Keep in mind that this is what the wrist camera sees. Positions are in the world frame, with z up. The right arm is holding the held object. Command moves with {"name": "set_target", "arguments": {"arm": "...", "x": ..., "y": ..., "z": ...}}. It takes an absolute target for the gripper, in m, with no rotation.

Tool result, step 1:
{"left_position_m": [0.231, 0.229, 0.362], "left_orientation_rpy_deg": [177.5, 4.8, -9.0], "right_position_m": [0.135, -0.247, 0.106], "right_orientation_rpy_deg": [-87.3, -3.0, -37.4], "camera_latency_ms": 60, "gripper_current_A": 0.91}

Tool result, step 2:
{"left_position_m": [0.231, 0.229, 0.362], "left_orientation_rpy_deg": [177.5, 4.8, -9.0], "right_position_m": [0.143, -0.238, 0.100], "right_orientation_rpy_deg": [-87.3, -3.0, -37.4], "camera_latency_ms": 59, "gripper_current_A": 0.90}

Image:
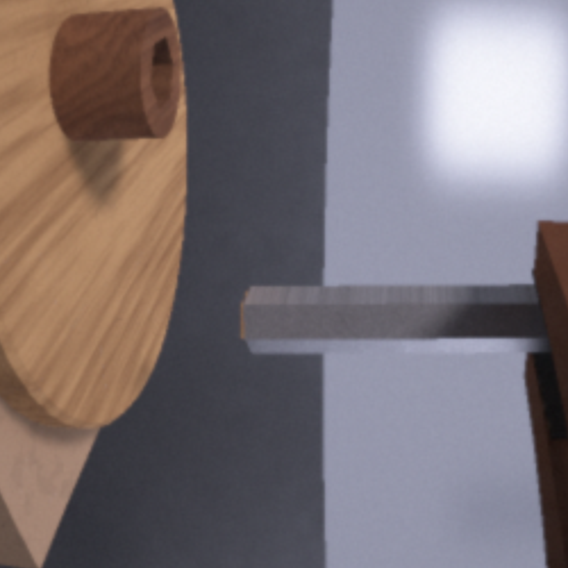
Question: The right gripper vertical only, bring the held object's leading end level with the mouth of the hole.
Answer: {"name": "set_target", "arguments": {"arm": "right", "x": 0.143, "y": -0.238, "z": 0.091}}
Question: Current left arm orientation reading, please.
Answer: [177.5, 4.8, -9.0]
